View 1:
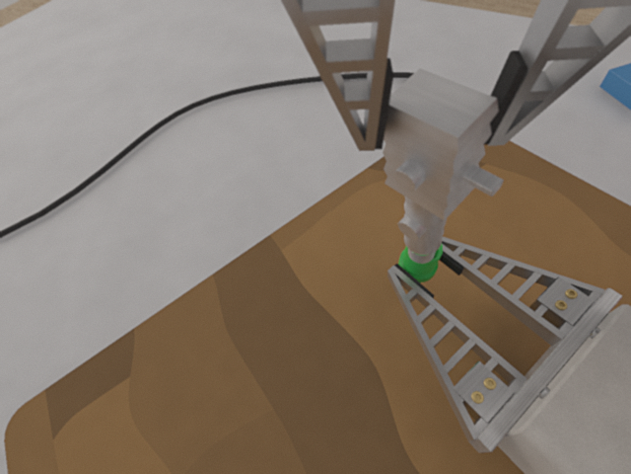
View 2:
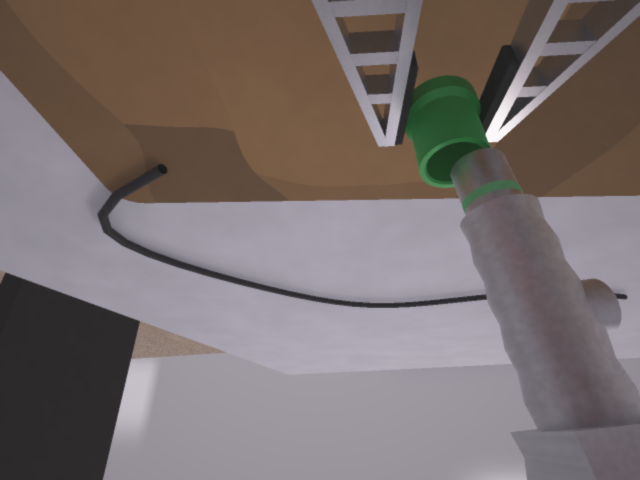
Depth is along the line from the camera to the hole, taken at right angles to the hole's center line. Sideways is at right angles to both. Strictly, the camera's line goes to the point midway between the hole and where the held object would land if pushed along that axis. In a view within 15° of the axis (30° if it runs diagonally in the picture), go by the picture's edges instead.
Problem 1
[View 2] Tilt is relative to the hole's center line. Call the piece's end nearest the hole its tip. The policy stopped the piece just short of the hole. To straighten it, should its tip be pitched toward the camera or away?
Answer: Its tip should be pitched away from the camera.

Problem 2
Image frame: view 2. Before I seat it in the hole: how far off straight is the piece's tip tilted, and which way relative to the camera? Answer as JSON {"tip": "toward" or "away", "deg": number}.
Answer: {"tip": "toward", "deg": 6.3}

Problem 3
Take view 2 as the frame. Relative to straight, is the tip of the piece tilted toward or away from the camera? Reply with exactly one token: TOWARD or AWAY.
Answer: TOWARD

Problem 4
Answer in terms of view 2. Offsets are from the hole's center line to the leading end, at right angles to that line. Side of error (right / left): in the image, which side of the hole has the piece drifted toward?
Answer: Right

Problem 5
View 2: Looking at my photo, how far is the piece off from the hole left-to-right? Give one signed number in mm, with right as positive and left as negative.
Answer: +4.4 mm

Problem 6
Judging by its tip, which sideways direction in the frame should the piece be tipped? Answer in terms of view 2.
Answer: Right

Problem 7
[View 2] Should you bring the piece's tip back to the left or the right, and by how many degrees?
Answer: The right, 3.5°

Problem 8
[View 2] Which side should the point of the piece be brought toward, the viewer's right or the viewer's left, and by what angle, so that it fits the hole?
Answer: The viewer's right, 3.5°
